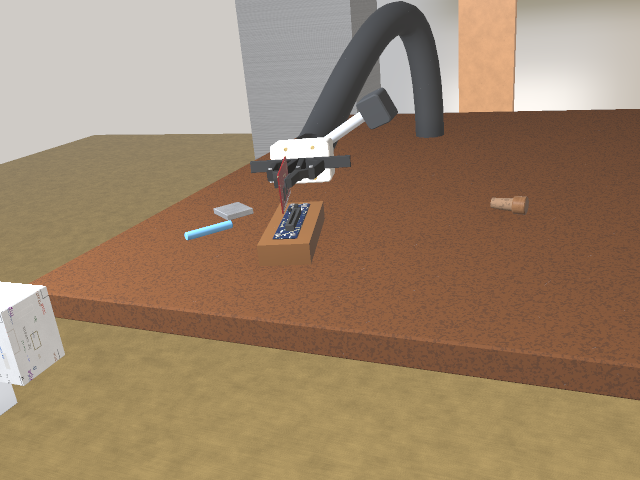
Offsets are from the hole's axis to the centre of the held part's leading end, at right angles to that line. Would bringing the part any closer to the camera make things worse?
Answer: Yes
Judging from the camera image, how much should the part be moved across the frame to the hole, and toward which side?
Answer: 5.6 mm toward the right
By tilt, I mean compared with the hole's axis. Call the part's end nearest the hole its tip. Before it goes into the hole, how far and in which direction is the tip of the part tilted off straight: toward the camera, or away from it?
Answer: 10° away from the camera
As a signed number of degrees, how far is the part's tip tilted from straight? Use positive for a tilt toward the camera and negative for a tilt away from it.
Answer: -10°
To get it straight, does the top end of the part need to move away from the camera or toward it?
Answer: Away
